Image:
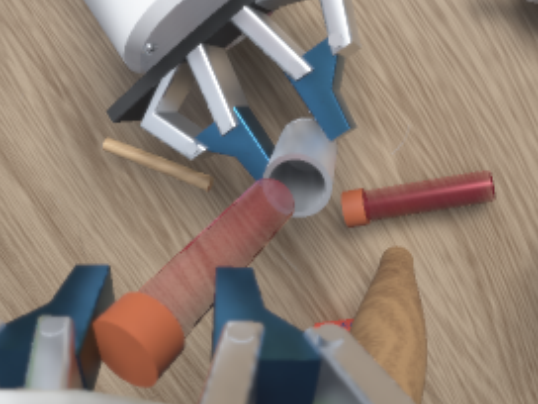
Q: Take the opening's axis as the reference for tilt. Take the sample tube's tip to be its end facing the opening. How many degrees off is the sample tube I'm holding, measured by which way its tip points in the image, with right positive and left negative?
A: 15°

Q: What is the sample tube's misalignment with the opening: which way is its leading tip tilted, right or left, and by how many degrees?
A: Right, 15 degrees

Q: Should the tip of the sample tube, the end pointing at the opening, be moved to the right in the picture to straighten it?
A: No

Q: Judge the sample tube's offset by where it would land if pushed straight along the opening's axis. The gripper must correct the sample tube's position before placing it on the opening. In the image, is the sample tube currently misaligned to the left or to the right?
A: To the left

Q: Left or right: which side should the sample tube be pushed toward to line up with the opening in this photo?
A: right

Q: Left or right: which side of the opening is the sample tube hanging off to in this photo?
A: left

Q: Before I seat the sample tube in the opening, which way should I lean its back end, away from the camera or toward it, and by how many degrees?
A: Toward the camera, by 6 degrees.

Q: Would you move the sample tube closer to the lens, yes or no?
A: Yes

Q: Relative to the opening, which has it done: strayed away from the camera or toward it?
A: away

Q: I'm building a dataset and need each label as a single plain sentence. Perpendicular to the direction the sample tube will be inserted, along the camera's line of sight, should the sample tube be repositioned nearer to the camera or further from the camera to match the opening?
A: It should be repositioned nearer to the camera.
